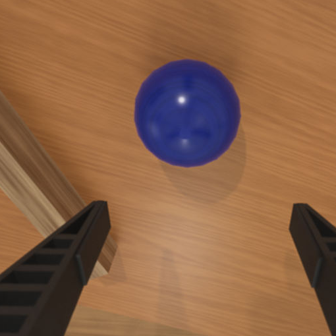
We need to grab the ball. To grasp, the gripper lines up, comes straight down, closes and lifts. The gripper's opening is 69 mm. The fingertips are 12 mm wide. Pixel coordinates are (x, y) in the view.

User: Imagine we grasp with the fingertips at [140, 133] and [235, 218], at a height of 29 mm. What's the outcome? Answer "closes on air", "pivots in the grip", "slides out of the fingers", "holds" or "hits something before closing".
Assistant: hits something before closing
